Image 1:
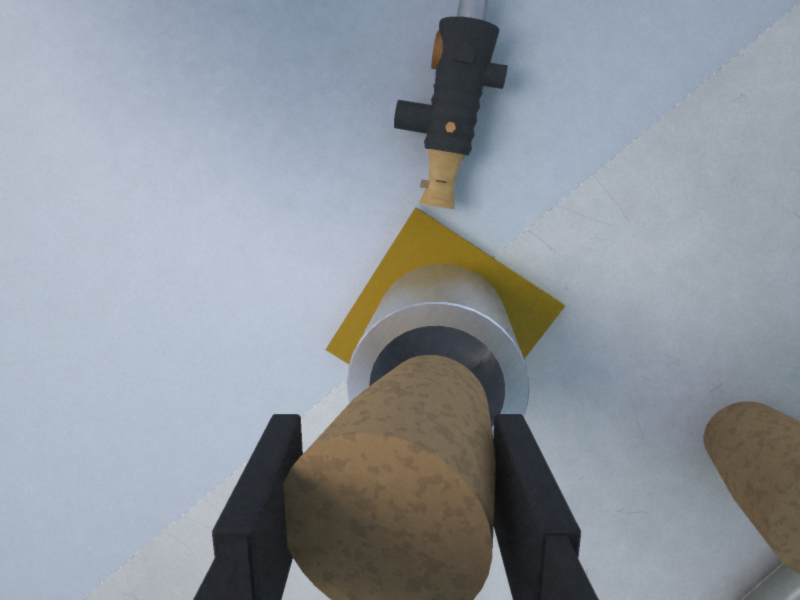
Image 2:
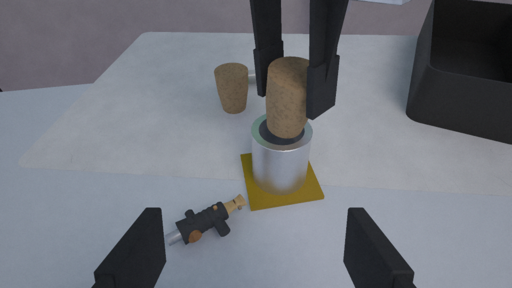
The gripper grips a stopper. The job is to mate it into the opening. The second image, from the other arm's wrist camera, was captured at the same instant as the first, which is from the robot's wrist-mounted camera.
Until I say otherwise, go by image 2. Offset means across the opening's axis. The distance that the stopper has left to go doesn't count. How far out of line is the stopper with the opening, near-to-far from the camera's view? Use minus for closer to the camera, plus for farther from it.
+2 mm
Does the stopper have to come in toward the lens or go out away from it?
in
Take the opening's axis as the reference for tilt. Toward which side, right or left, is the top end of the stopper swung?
right
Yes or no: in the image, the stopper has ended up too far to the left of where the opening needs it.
No
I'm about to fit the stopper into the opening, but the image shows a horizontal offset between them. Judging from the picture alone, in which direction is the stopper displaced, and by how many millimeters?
Right, 2 mm.
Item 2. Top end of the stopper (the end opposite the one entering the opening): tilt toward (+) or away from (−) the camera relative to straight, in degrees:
6°
